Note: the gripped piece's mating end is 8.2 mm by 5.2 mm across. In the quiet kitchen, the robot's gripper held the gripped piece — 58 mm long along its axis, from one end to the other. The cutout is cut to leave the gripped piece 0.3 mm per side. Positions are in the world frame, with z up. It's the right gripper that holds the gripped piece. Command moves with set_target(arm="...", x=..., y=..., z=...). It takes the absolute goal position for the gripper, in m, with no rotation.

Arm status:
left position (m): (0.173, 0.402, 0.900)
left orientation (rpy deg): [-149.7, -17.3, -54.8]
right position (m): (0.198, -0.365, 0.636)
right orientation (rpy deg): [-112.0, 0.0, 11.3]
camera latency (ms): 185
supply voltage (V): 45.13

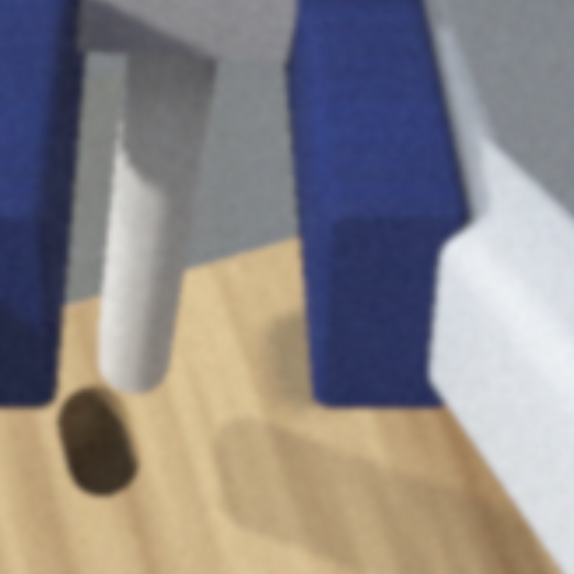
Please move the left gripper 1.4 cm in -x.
set_target(arm="left", x=0.159, y=0.402, z=0.900)
